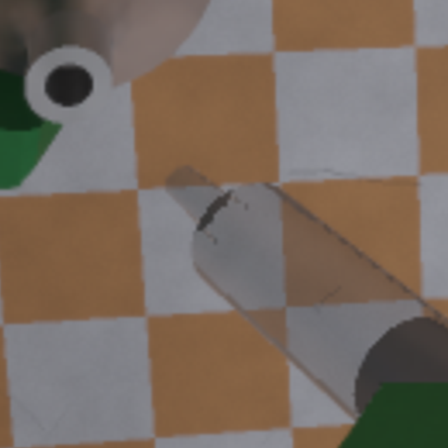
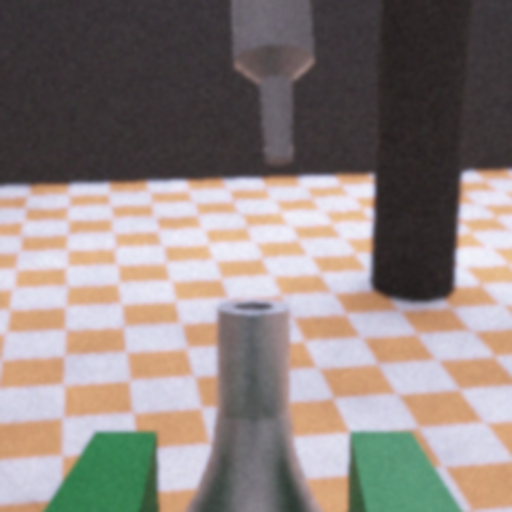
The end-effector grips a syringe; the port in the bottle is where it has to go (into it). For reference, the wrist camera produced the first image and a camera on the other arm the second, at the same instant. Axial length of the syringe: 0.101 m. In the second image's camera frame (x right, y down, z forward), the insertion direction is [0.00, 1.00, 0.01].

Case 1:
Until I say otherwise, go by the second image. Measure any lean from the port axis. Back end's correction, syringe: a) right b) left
a
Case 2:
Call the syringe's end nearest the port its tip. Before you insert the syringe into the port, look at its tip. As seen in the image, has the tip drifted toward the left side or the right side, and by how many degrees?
The right side, 3 degrees
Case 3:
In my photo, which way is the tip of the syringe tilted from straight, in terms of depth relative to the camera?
Toward the camera
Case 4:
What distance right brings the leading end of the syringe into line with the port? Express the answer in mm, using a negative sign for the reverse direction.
-3.2
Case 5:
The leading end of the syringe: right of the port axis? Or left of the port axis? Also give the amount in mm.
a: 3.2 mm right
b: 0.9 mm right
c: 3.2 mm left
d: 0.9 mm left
a
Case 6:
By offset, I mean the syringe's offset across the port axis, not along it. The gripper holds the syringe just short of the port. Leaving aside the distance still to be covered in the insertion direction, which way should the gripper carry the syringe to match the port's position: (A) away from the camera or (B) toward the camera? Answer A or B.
B
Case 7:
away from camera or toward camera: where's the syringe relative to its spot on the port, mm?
away from camera, 11.2 mm
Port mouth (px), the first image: (69, 85)
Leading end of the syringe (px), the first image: (181, 181)
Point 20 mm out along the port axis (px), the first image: (66, 161)
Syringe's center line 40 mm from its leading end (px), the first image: (388, 357)
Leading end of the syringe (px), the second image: (278, 160)
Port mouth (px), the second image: (253, 306)
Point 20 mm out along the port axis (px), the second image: (253, 137)
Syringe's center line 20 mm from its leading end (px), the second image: (271, 21)
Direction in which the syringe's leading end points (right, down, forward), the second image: [0.04, 0.93, -0.35]
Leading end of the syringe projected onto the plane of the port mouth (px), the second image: (278, 288)
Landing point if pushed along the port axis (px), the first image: (173, 118)
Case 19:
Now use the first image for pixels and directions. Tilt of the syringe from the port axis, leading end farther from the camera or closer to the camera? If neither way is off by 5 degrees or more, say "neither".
neither
